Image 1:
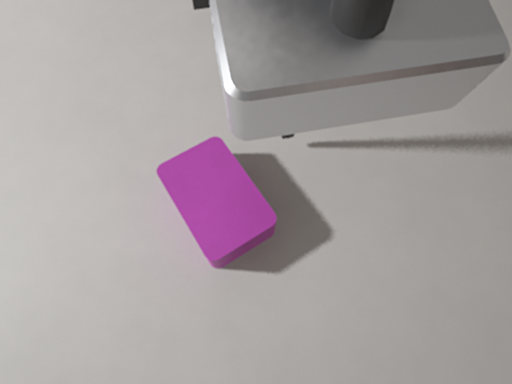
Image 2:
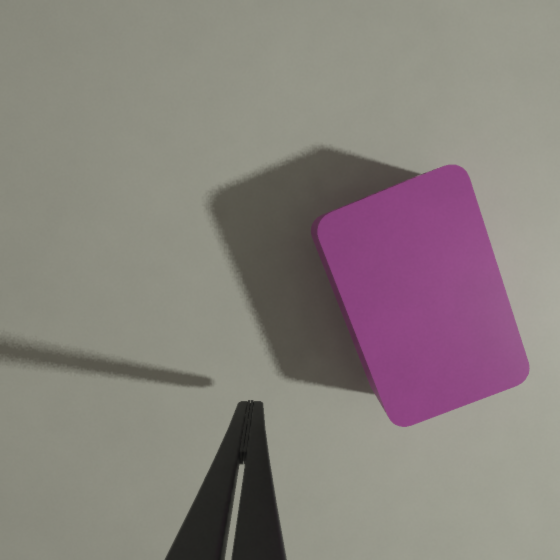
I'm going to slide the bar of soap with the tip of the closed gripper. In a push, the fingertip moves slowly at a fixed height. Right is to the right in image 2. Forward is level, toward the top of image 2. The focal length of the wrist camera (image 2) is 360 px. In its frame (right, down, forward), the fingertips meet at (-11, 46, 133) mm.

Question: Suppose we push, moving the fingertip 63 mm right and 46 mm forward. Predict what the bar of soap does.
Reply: It slides along with almost no turn.

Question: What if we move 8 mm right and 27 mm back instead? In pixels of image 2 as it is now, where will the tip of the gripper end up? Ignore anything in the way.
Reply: (272, 472)

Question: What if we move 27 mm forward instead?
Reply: (250, 333)
